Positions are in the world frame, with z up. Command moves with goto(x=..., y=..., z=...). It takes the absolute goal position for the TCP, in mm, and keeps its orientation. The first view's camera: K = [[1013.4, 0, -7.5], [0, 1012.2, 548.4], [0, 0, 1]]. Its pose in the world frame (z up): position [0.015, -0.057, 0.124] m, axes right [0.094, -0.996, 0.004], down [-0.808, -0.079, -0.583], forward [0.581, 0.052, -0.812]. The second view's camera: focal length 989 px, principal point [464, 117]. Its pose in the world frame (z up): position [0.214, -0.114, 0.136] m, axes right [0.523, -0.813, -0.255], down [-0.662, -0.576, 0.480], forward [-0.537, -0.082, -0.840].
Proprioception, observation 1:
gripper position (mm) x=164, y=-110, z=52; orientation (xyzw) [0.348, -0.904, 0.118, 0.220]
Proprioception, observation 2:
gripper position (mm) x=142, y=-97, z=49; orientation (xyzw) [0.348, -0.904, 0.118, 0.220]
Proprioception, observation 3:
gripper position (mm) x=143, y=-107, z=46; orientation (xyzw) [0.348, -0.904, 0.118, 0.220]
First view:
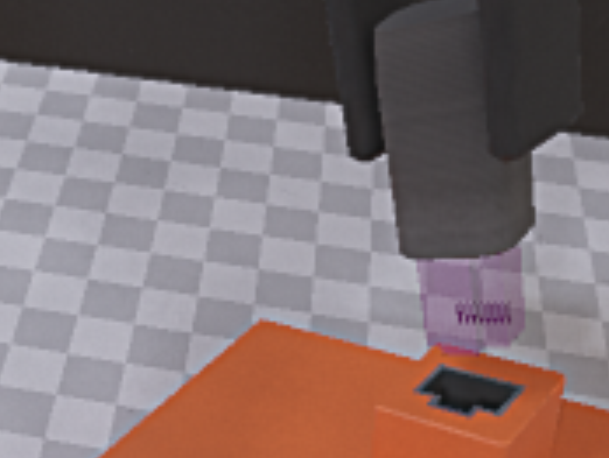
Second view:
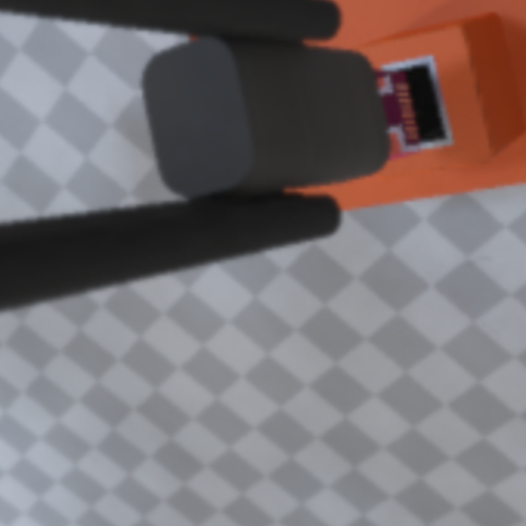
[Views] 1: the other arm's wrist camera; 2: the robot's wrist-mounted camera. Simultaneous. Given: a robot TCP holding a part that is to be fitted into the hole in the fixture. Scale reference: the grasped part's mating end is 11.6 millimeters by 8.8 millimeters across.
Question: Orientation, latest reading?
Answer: [0.348, -0.904, 0.118, 0.220]

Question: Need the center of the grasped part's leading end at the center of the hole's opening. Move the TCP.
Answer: goto(x=141, y=-109, z=37)
